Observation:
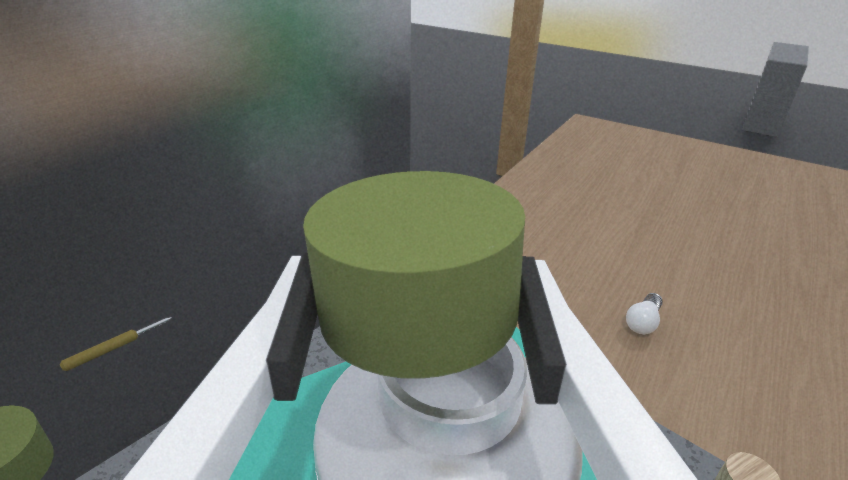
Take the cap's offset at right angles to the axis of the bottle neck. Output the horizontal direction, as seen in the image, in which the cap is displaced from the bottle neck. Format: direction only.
left
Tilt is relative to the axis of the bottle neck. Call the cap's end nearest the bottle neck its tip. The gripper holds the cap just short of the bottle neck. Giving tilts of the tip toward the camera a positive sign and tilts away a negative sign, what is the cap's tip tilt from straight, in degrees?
+4°
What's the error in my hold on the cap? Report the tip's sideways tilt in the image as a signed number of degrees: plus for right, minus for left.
3°
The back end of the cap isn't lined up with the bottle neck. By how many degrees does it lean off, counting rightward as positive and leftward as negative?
-3°
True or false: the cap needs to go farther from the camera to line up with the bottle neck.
True
